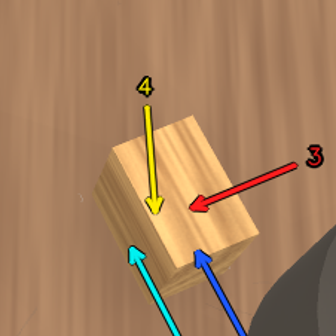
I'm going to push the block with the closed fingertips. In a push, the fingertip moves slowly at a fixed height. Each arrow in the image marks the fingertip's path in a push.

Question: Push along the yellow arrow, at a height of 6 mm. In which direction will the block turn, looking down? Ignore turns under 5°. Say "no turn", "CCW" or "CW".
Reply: no turn
